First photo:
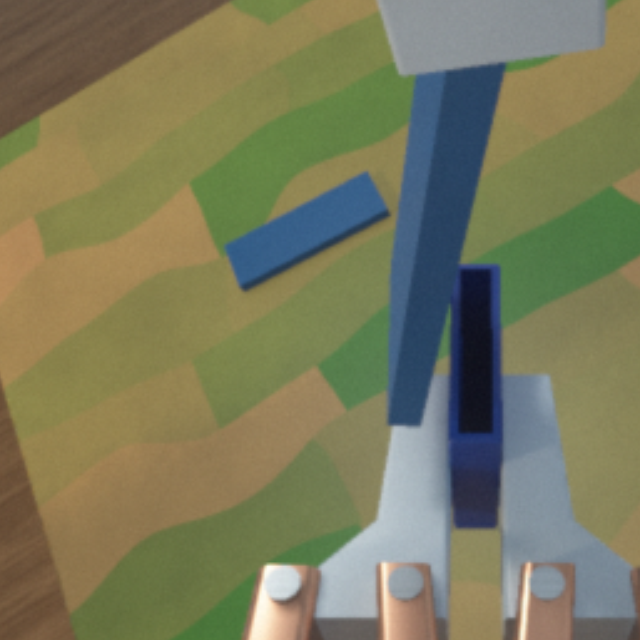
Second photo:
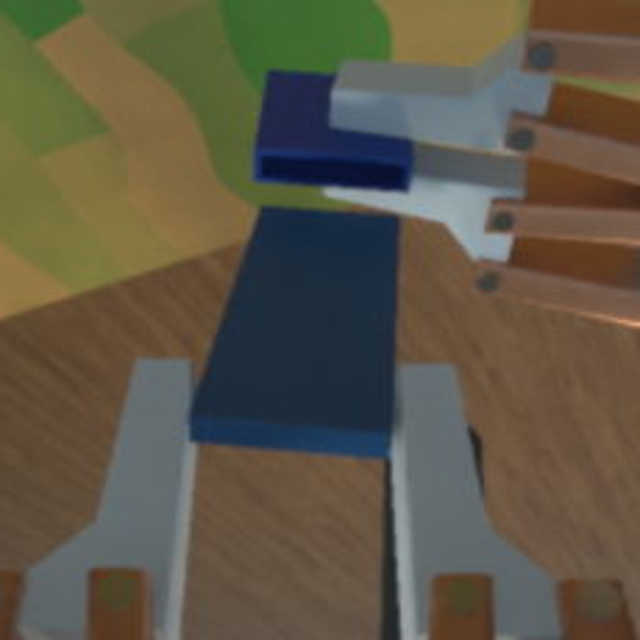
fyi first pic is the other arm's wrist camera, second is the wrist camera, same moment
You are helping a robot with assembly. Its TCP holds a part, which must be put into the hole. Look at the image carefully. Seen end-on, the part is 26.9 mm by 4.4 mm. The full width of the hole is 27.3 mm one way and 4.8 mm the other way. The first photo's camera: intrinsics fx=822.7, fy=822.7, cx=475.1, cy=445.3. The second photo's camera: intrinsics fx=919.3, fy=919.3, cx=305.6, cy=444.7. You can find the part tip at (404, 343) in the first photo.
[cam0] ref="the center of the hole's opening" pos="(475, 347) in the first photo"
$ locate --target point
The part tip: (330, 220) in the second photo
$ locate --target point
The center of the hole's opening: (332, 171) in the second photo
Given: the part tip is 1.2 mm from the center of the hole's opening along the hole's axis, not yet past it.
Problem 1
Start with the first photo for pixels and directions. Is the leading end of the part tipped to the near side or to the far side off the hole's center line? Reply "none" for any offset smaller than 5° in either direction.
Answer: none

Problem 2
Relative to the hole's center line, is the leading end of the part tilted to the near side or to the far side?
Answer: near side

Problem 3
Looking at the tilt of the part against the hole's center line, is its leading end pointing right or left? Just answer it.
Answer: left

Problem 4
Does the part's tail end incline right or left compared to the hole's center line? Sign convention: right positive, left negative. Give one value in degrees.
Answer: +10

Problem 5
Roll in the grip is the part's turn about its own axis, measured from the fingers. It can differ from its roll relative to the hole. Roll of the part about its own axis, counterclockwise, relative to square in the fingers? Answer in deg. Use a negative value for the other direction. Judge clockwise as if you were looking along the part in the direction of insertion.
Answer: -1
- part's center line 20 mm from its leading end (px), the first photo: (422, 241)
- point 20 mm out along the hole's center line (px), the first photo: (475, 253)
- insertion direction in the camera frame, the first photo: [0.00, 0.45, 0.90]
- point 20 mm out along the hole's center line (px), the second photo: (329, 233)
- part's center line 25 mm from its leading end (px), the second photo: (319, 278)
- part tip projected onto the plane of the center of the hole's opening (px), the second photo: (330, 217)
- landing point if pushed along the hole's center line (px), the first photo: (405, 348)
